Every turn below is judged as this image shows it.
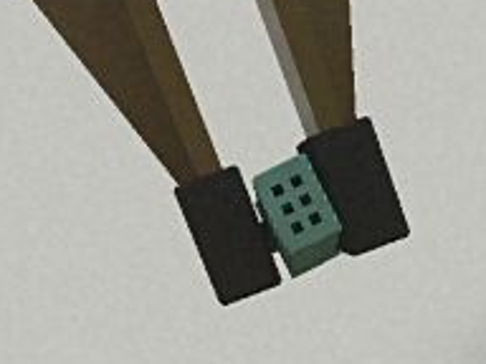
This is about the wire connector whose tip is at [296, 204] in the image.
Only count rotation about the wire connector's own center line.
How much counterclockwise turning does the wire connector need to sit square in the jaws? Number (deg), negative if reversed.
-6

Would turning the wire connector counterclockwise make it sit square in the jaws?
no

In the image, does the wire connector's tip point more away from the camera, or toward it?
toward
